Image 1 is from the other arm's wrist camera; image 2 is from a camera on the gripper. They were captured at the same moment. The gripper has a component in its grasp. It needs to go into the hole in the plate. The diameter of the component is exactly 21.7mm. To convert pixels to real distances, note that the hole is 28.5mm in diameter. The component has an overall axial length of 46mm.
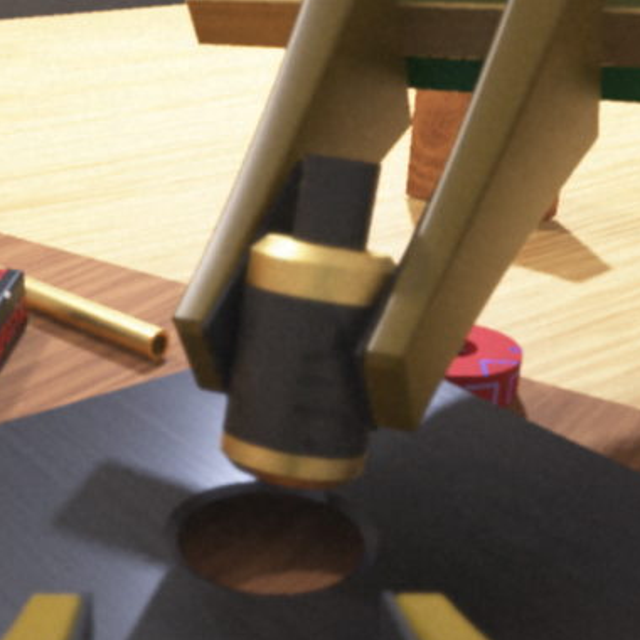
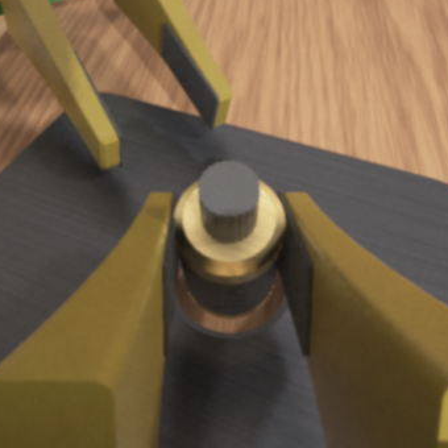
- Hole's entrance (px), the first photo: [270, 533]
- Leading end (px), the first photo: [288, 470]
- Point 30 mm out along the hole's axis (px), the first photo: [279, 350]
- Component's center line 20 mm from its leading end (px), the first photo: [312, 340]
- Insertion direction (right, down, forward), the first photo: [0.00, 0.87, 0.49]
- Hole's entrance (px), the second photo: [230, 279]
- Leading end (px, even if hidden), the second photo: [229, 275]
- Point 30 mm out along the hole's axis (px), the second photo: [229, 201]
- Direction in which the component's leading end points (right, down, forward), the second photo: [0.04, 0.55, 0.83]
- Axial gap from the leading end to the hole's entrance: 8.7 mm
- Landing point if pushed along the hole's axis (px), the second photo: [229, 295]
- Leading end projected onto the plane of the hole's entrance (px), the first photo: [286, 520]
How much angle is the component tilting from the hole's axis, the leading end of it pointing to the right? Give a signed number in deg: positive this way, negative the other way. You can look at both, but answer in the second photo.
0
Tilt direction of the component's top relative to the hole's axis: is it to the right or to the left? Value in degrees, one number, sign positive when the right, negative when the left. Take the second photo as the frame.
0
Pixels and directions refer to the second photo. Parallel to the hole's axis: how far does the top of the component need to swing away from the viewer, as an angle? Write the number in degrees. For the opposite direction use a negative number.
16
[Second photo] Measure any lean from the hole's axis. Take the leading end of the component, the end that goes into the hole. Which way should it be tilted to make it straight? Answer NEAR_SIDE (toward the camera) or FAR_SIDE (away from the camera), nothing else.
NEAR_SIDE
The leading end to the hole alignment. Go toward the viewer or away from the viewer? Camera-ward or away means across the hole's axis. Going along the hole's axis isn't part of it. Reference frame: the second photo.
Away
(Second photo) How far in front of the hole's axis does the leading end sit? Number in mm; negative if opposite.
4.7
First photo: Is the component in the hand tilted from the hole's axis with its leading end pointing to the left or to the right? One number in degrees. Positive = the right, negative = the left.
-7
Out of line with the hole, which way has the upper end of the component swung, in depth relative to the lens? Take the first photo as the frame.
Away from the lens
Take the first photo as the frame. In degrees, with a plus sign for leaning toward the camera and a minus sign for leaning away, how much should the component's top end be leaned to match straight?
+15°
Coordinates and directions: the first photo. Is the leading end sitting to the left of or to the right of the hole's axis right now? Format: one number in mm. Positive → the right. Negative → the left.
2.2
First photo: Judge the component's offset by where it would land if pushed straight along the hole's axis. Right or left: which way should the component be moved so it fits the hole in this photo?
left
